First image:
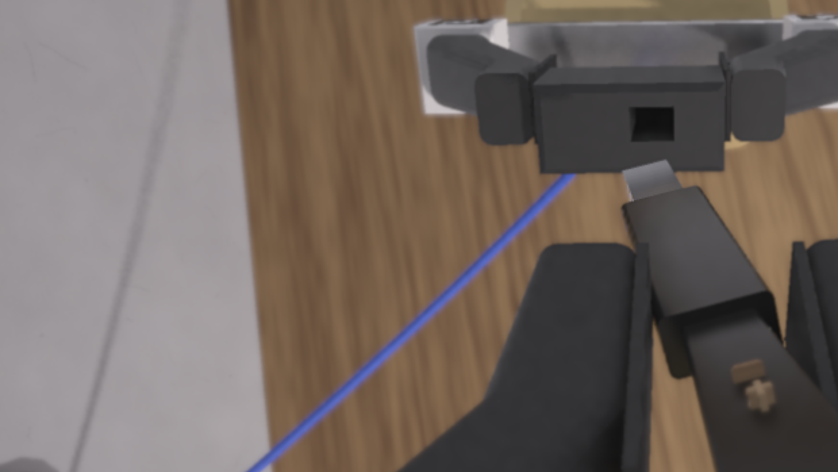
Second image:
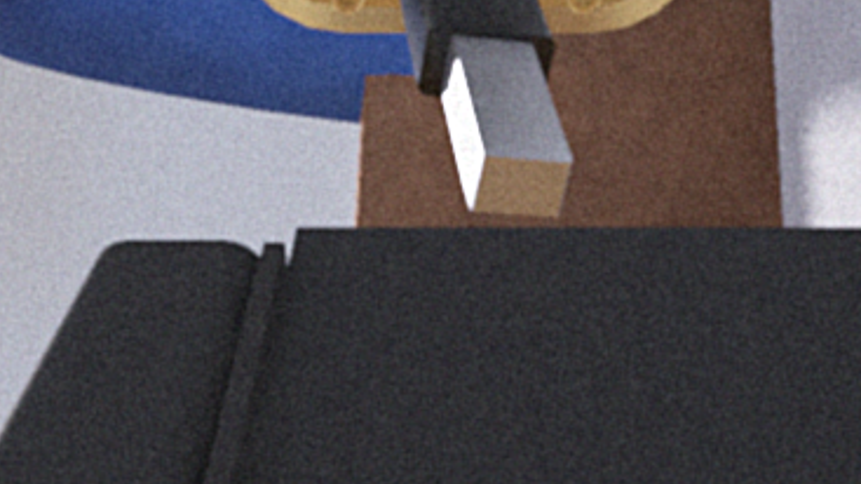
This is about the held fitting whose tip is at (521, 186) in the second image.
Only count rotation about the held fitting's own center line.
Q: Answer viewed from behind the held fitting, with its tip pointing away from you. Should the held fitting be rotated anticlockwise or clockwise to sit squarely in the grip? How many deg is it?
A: 11° clockwise
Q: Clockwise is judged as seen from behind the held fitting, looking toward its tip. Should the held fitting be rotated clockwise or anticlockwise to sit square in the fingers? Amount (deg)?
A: 11° clockwise
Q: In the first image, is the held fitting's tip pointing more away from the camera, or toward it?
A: away
